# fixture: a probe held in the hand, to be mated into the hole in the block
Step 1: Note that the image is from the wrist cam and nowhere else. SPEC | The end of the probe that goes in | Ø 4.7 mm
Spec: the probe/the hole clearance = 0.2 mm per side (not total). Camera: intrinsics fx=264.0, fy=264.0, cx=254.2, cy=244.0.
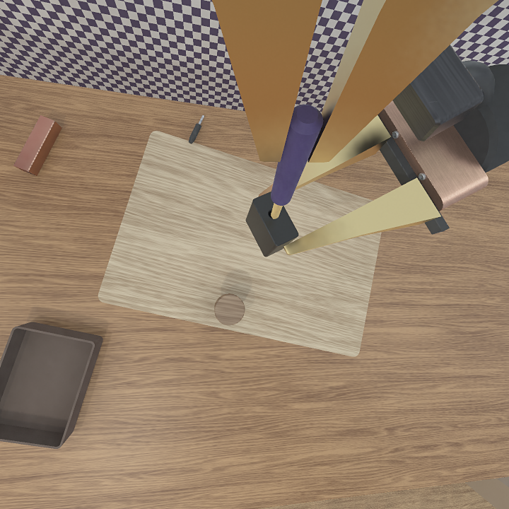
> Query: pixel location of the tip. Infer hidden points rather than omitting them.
(273, 218)
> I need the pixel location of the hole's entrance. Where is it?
(272, 213)
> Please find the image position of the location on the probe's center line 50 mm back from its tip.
(286, 179)
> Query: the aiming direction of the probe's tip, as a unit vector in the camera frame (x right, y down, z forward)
[-0.03, 0.23, 0.97]
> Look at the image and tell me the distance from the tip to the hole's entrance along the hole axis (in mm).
1.5 mm
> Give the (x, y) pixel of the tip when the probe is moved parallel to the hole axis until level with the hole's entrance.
(273, 219)
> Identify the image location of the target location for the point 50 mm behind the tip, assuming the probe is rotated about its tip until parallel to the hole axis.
(300, 180)
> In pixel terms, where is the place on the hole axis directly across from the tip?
(273, 212)
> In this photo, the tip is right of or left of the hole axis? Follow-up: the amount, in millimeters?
right, 0.2 mm
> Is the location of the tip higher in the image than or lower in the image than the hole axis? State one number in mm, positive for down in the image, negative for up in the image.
3.7
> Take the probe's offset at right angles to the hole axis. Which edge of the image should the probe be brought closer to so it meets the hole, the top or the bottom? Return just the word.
top
